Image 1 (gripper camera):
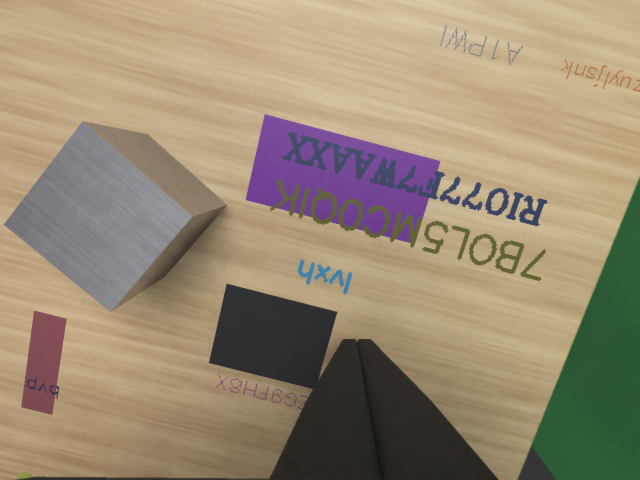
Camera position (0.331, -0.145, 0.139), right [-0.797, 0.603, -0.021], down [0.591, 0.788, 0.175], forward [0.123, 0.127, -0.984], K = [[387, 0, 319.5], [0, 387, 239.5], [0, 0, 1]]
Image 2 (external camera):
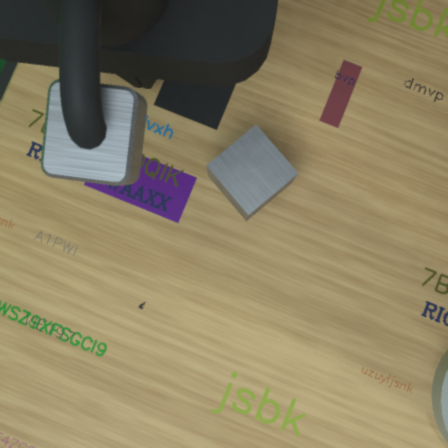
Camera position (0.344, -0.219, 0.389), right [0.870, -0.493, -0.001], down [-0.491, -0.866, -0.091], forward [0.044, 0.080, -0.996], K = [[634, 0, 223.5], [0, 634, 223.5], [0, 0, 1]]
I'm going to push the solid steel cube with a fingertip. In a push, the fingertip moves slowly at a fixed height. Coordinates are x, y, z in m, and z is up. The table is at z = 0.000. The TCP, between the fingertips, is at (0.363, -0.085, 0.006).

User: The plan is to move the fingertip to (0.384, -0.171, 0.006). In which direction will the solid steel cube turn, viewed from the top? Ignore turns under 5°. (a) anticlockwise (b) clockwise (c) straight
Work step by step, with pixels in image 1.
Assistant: The push goes from (356, 355) to (160, 205).
In image 1, it goes mostly left.
The center of mass is at (131, 213). Projected to the push's height, it's at (148, 209).
The push's line passes above the center of mass.
Pushing left, above the center of mass, turns it counterclockwise.
Answer: a
